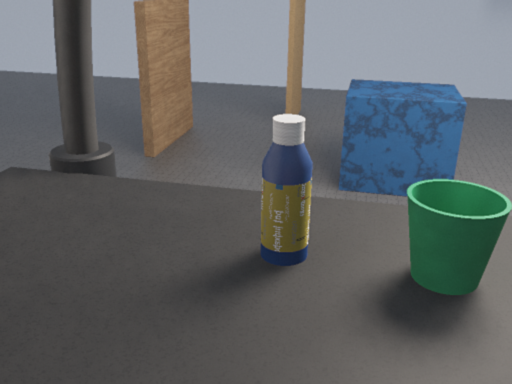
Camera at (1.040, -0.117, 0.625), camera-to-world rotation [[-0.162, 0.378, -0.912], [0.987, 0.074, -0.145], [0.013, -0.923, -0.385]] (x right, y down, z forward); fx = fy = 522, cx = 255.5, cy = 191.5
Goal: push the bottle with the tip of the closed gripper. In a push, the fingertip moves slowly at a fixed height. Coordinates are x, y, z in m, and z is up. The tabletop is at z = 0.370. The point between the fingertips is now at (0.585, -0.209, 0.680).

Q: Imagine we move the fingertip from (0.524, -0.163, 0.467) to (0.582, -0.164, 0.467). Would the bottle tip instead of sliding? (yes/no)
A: yes
